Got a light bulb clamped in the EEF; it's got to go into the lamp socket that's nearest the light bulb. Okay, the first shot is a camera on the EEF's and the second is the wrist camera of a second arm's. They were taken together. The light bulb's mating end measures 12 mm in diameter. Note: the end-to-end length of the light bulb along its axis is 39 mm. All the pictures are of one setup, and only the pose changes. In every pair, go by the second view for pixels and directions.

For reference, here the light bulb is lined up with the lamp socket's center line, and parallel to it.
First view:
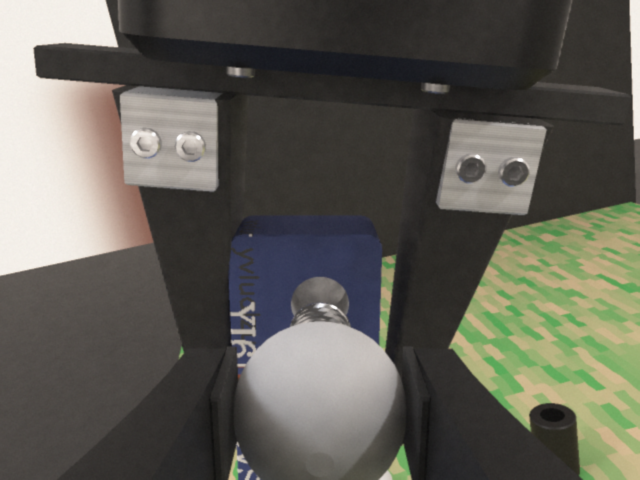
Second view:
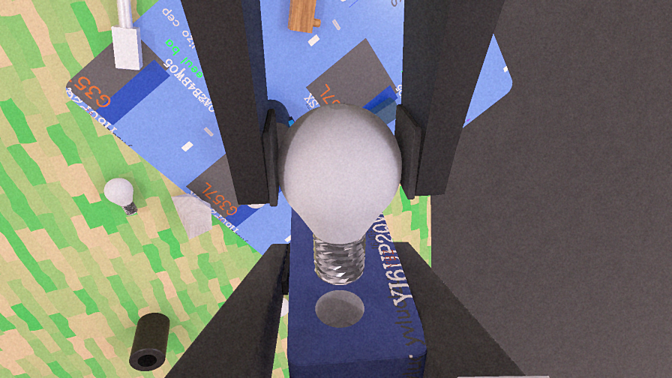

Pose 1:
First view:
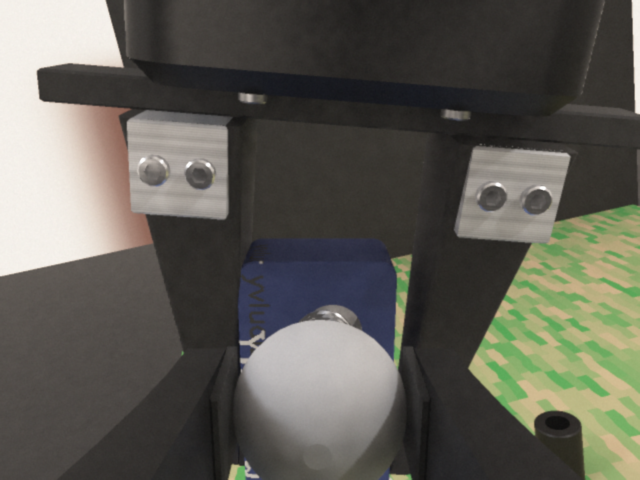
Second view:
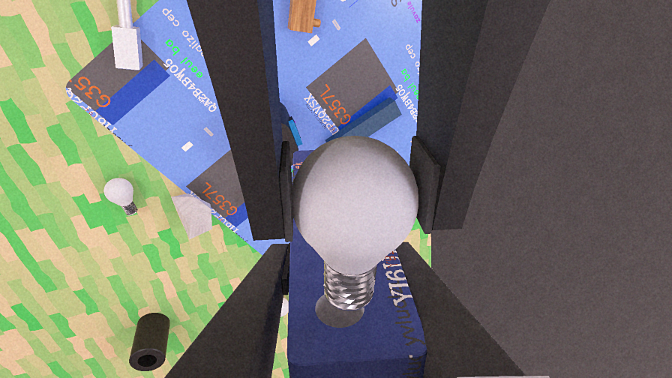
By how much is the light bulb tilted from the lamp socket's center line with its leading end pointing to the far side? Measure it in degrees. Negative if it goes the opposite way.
4
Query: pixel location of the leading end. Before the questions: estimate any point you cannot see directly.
(348, 291)
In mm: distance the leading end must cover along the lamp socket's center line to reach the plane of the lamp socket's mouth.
7.9 mm

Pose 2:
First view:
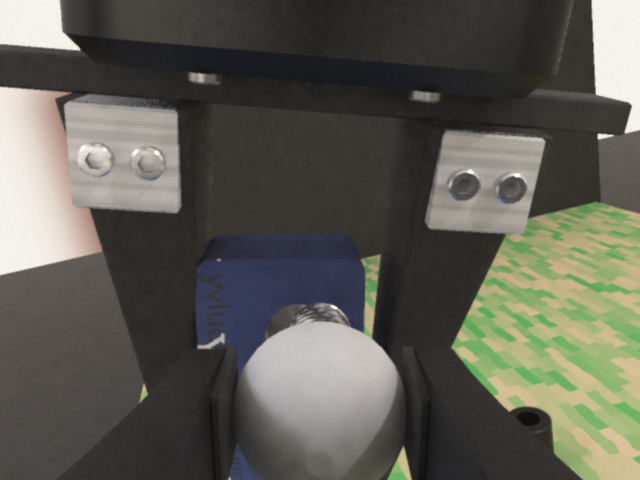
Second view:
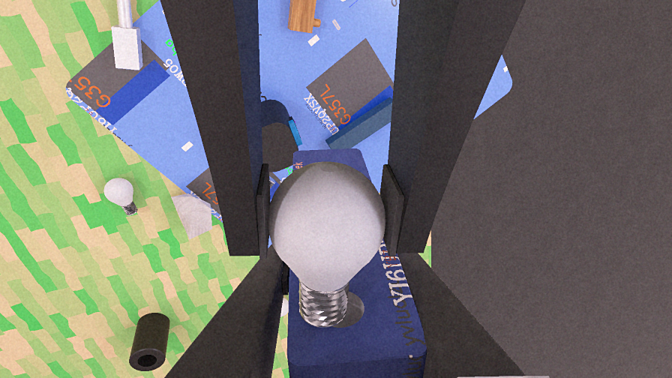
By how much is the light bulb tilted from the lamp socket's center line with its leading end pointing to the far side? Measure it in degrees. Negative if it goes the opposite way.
0
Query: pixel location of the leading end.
(323, 310)
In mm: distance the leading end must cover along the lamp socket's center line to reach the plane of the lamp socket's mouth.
1.0 mm
